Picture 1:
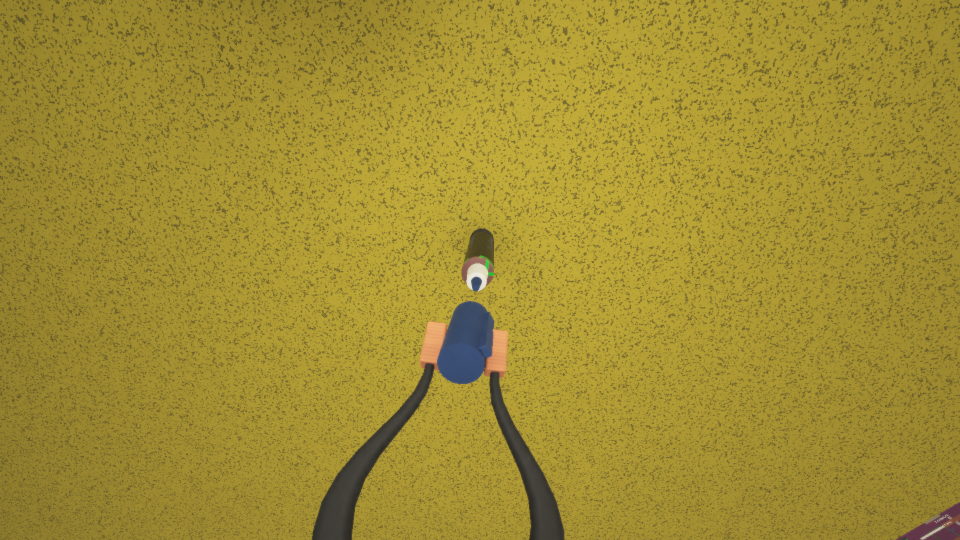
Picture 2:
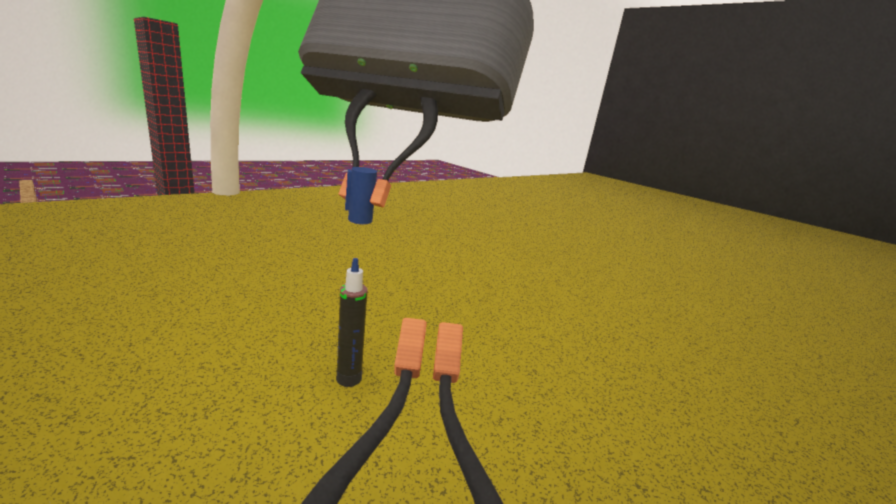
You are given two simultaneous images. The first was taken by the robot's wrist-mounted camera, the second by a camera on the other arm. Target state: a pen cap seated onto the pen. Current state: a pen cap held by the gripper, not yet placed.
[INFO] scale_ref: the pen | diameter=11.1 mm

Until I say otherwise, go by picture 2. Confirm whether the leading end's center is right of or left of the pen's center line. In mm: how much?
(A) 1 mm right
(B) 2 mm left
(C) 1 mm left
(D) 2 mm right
D
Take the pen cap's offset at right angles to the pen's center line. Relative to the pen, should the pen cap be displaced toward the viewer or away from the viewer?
Toward the viewer
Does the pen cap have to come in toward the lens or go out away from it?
in
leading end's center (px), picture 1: [470, 317]
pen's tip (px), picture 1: [475, 288]
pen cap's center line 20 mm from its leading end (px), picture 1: [465, 344]
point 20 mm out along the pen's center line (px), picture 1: [473, 306]
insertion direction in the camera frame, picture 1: [0.04, -0.33, 0.94]
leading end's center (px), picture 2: [360, 220]
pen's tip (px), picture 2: [355, 258]
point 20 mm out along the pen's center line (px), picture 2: [357, 229]
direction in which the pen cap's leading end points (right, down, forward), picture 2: [-0.16, 0.91, 0.38]
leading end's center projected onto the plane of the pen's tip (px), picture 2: [358, 257]
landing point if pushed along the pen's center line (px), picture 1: [474, 292]
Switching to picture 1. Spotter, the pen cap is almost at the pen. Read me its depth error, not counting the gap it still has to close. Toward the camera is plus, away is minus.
-2 mm
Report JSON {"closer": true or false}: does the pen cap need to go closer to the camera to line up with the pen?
{"closer": true}
